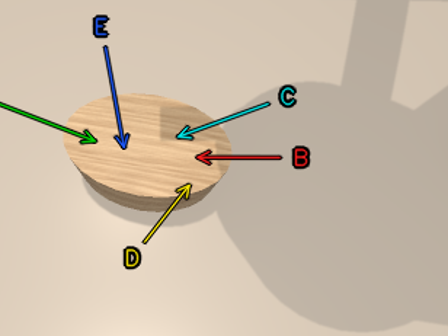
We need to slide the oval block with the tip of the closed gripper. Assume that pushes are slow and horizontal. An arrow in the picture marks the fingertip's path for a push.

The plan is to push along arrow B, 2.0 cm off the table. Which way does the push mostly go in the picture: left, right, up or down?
left

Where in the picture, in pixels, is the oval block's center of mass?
(147, 159)

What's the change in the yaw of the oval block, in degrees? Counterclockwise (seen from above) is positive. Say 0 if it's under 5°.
0
